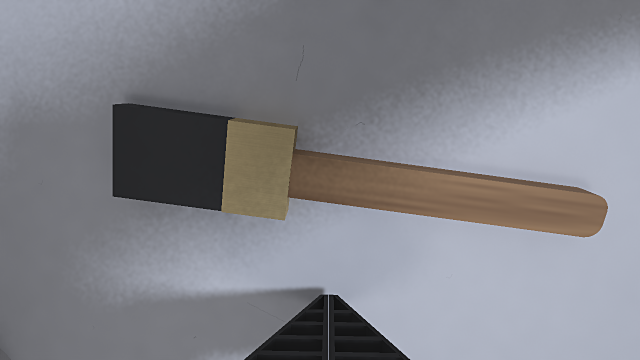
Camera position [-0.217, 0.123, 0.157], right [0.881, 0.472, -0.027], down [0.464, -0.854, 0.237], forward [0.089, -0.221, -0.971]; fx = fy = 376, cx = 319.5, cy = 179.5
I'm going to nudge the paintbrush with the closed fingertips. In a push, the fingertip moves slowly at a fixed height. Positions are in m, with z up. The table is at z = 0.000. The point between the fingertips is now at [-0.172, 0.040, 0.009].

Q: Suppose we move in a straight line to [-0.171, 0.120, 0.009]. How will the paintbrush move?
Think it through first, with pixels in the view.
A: The push goes from [328, 307] to [427, 153].
In the view, it goes mostly up.
The center of mass is at [317, 176].
The push's line passes right of the center of mass.
Pushing up, right of the center of mass, turns it counterclockwise.
Answer: It slides, and turns counterclockwise by about 20° (seen from above).
